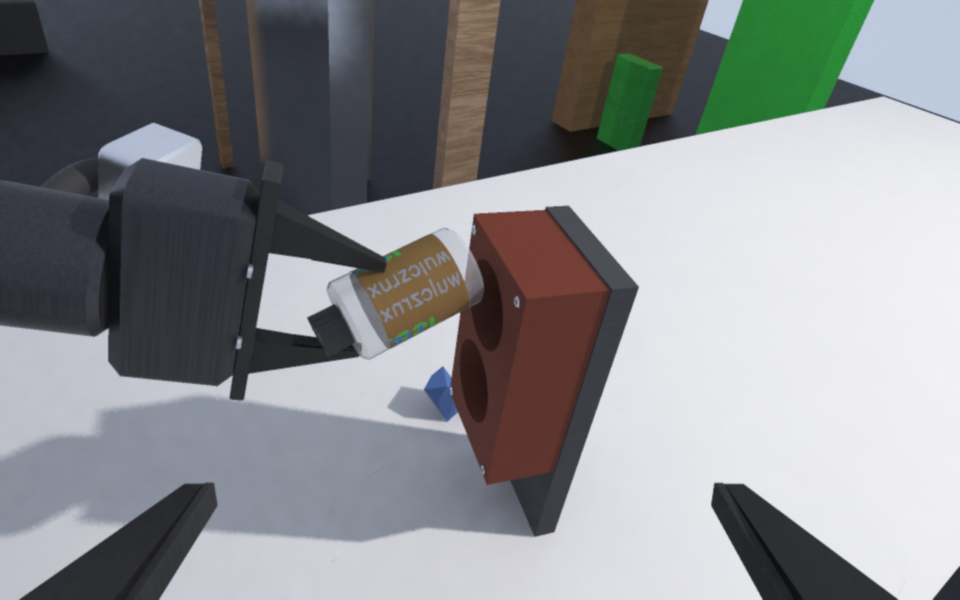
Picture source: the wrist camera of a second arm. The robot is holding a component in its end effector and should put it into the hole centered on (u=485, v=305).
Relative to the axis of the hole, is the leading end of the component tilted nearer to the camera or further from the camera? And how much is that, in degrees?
nearer, 0.6 deg
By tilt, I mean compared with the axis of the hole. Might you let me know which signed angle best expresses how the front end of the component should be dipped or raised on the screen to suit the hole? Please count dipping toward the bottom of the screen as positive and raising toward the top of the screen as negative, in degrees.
+20.9°
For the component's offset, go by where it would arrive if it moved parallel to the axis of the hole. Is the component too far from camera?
No
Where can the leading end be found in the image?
(464, 263)
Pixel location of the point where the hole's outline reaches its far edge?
(470, 305)
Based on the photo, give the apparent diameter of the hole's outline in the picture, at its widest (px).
93 px
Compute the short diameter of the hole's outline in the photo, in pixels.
31 px
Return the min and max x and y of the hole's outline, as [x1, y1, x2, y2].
[470, 258, 502, 351]
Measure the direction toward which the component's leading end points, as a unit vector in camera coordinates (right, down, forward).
[0.85, -0.45, 0.29]
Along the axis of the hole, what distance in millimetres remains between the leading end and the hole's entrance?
12.4 mm
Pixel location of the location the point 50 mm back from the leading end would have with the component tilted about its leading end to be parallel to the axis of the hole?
(348, 272)
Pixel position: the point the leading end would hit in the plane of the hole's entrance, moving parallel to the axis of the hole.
(491, 261)
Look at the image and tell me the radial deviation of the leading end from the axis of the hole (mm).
23.3 mm
